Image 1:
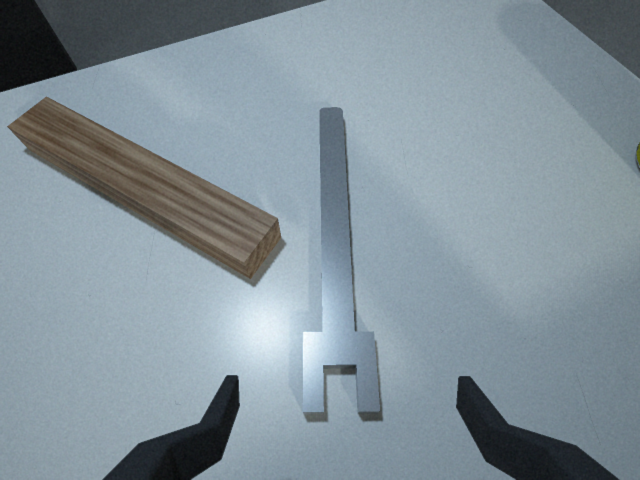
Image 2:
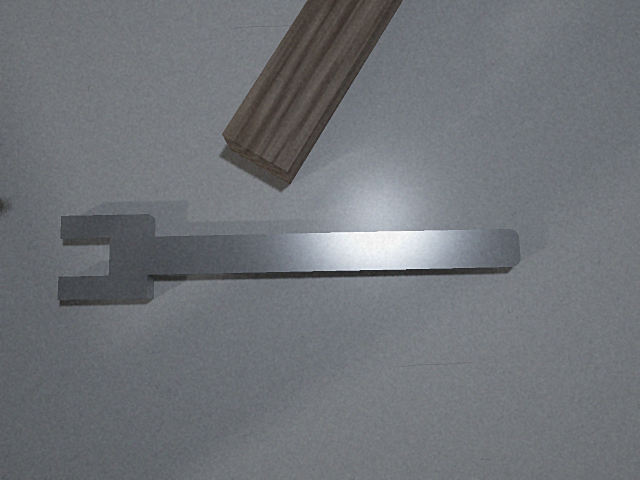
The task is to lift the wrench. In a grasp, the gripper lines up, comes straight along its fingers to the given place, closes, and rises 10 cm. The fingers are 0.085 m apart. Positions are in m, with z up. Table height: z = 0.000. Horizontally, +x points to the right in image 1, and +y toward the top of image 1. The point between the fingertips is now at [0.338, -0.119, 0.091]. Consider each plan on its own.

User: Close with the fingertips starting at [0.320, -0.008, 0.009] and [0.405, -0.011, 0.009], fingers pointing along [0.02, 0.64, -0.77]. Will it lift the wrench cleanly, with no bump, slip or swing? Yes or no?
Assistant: Yes

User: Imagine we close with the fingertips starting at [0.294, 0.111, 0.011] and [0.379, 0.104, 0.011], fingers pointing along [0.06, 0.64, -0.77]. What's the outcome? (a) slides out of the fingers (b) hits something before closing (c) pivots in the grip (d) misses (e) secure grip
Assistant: c

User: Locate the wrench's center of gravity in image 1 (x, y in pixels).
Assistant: [335, 246]

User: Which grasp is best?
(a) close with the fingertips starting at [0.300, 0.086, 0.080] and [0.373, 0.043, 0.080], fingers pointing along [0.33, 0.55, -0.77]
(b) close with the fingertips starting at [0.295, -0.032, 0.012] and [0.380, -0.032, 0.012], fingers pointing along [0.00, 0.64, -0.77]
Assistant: (b)

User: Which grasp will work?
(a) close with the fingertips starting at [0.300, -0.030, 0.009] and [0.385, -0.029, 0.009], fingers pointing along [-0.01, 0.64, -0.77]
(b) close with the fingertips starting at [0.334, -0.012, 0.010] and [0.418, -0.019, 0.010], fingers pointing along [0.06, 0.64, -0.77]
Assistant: (a)

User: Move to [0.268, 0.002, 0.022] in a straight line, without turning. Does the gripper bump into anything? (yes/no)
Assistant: yes

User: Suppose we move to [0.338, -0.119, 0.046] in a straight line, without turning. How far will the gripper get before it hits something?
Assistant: All the way

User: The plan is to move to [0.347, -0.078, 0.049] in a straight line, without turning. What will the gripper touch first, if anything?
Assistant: Nothing
